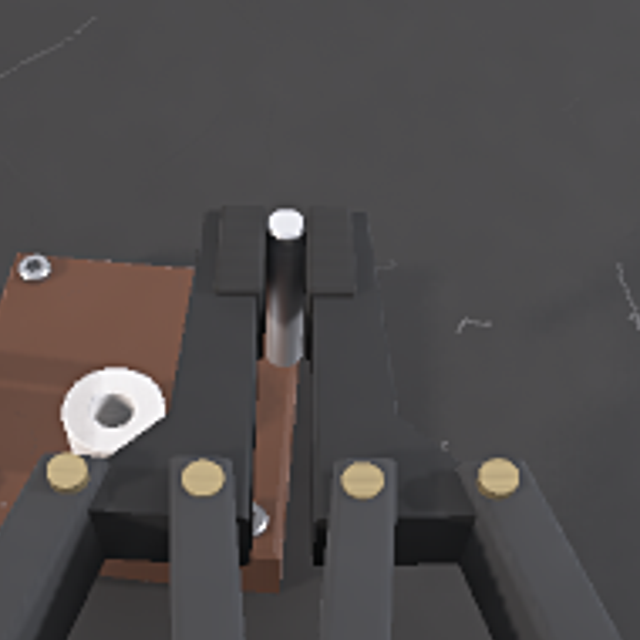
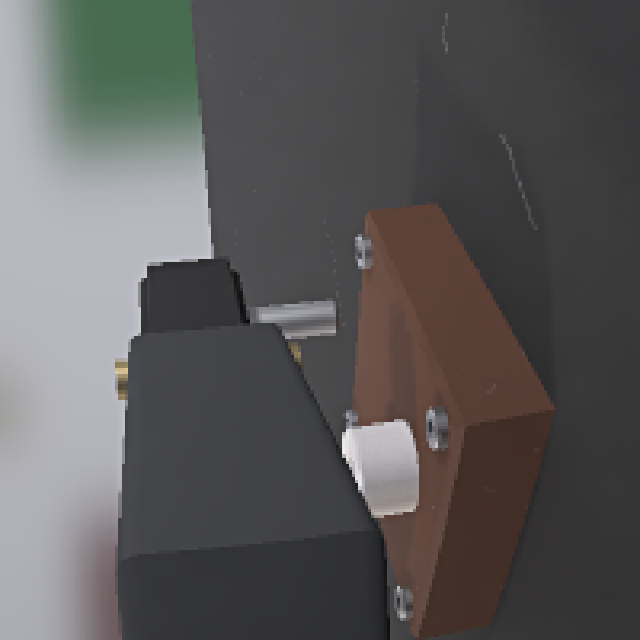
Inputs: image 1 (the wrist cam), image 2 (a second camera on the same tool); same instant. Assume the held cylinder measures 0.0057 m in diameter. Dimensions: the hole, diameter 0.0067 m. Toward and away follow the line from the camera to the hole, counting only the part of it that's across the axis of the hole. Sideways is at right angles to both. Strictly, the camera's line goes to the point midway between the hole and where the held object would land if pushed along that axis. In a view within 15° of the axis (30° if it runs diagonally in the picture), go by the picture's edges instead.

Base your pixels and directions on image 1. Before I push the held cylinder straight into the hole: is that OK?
Not yet. Move the held cylinder 28 mm left and 6 mm toward the camera. Then push it straight in.
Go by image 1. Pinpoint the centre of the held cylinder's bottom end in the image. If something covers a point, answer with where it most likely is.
(283, 354)
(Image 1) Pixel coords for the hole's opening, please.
(112, 408)
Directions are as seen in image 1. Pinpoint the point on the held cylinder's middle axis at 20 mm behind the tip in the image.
(285, 273)
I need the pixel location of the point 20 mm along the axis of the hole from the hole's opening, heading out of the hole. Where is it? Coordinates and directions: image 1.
(95, 330)
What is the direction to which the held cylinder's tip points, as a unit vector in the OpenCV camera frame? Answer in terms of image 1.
[-0.02, 0.80, 0.60]
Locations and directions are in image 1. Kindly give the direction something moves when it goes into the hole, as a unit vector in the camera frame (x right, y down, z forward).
[-0.02, 0.80, 0.60]
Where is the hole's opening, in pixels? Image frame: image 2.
(350, 474)
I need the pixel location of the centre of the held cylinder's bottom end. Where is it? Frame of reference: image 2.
(335, 316)
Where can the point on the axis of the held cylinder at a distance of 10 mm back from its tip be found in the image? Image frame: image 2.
(275, 322)
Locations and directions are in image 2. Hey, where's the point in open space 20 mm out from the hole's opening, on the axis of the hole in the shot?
(234, 488)
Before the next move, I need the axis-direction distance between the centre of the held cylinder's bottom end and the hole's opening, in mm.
2 mm
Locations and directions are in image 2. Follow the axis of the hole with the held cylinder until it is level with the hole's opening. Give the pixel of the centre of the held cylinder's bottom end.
(344, 315)
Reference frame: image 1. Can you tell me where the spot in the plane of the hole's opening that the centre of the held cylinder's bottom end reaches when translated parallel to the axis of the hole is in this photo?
(283, 360)
